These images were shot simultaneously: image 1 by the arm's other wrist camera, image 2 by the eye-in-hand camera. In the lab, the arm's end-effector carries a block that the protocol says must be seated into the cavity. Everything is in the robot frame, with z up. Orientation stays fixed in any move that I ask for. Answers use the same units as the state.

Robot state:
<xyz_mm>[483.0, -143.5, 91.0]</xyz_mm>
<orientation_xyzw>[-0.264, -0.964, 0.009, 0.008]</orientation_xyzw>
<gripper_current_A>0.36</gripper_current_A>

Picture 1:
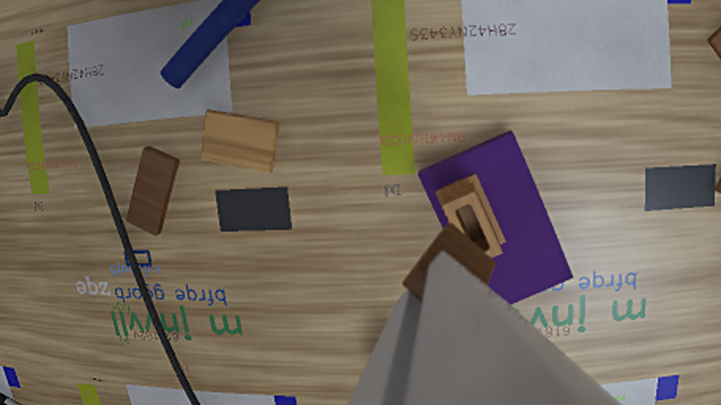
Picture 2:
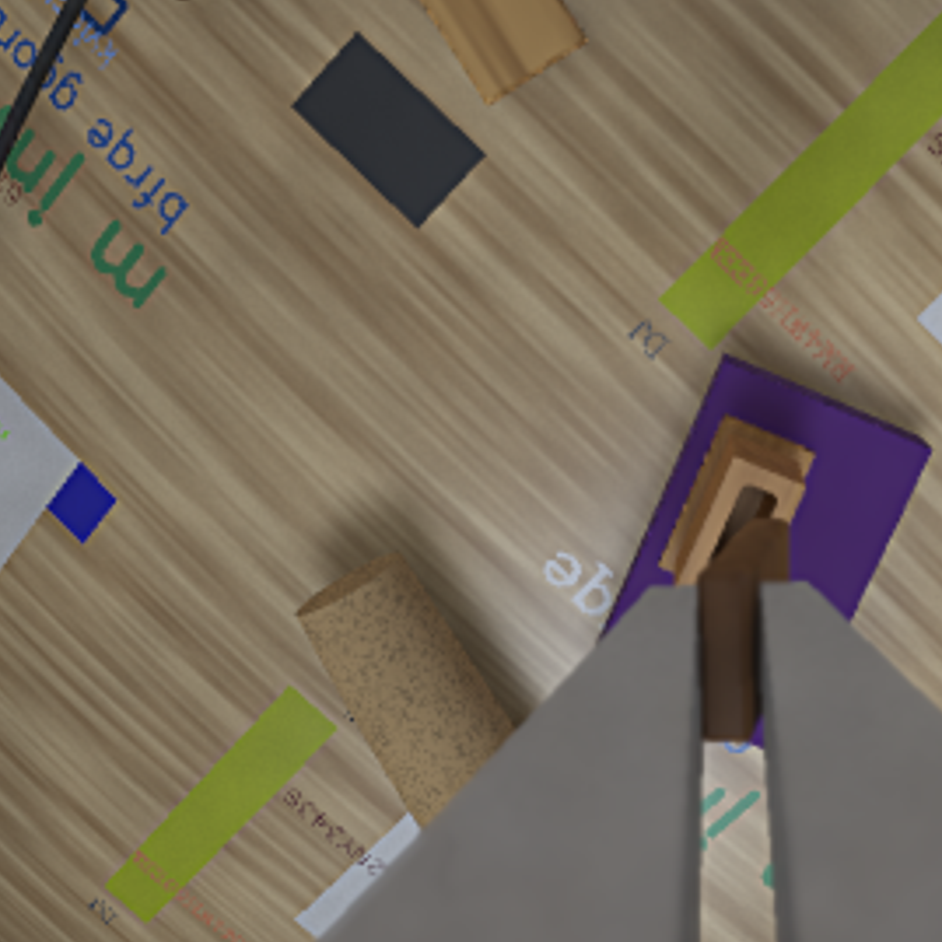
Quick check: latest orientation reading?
[-0.264, -0.964, 0.009, 0.008]
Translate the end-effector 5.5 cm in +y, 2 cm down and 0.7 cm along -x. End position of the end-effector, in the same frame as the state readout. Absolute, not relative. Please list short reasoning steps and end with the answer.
Now at [483.0, -143.5, 91.0]
Move by [-7.0, 55.0, -20.0]
x: 483.0 - 7.0 = 476.0
y: -143.5 + 55.0 = -88.5
z: 91.0 - 20.0 = 71.0
Answer: [476.0, -88.5, 71.0]
